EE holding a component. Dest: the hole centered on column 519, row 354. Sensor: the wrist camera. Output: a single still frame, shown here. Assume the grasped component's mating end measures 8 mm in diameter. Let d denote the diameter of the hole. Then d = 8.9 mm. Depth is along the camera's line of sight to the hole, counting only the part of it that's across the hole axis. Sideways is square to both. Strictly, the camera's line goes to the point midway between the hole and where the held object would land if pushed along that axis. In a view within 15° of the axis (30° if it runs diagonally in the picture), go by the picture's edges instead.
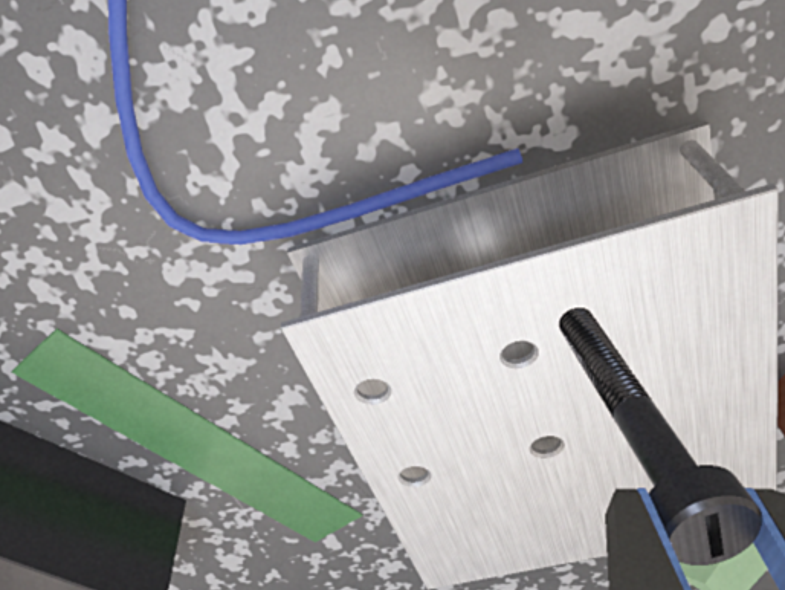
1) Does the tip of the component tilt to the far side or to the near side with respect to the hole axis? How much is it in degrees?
5° to the far side
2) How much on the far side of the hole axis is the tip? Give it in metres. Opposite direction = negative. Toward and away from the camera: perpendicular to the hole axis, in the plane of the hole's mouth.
-0.026
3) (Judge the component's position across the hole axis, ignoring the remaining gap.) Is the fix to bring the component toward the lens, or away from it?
Away from the lens, 26 mm.
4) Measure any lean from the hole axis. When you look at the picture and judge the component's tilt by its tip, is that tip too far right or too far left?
The tip is too far left.
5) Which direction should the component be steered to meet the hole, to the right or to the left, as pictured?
It should be steered to the left.
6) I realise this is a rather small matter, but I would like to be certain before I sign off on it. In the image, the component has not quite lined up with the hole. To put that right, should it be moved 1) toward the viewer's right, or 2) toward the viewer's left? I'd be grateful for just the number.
2
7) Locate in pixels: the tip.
x=575, y=320
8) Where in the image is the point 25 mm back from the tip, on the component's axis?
x=626, y=400
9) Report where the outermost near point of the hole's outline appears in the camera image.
x=514, y=343
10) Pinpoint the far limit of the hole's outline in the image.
x=523, y=365
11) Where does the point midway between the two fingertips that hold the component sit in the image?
x=689, y=496
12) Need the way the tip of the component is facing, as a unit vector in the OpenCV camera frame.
[-0.06, -0.46, 0.88]
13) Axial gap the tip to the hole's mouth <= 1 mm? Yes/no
No
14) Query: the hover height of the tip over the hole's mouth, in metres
0.019
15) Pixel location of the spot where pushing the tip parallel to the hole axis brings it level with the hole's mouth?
x=551, y=267
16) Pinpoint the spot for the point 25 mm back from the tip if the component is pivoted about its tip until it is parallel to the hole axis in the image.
x=615, y=411
